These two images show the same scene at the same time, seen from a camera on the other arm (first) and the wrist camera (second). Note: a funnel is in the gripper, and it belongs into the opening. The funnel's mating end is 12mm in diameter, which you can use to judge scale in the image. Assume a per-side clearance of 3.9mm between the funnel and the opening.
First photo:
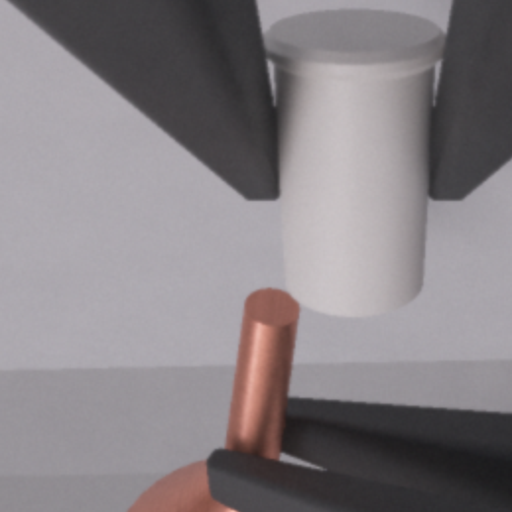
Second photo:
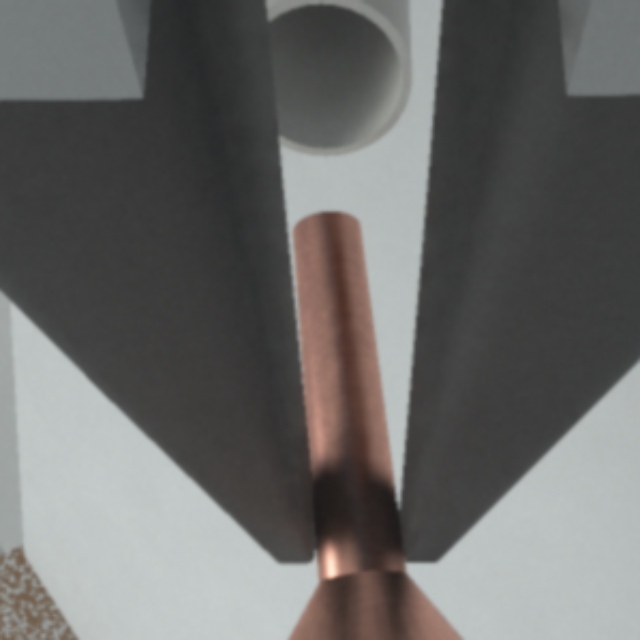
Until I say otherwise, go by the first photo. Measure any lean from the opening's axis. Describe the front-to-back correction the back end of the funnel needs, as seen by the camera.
Leaning toward the camera
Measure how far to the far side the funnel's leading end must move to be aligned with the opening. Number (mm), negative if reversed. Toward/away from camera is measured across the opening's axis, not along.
-6.1
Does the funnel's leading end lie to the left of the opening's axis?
Yes
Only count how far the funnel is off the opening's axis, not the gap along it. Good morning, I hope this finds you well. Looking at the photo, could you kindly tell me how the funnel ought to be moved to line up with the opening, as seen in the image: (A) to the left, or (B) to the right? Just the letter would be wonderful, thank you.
B
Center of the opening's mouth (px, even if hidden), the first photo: (354, 278)
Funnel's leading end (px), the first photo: (272, 306)
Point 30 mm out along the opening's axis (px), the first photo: (354, 419)
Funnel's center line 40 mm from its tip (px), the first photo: (253, 446)
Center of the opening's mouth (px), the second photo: (323, 82)
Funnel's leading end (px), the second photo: (326, 231)
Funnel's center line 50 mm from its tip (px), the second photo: (363, 583)
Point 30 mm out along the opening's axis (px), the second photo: (321, 281)
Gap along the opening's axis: 9.0 mm
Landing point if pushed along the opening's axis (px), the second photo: (327, 179)
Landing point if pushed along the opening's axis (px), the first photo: (269, 261)
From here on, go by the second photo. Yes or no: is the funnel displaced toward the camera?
No
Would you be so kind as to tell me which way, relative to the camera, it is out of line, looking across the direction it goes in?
Away from the camera
